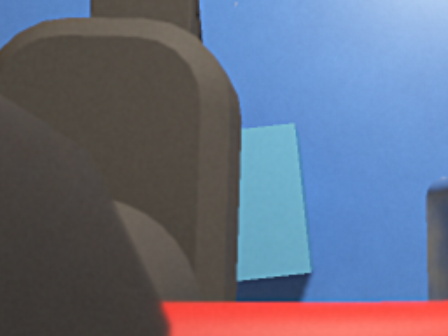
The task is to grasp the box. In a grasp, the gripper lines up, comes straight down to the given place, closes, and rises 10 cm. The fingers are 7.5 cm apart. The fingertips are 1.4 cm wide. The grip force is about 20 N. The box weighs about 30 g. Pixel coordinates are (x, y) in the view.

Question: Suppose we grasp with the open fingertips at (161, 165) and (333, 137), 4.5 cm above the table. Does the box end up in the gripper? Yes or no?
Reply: No
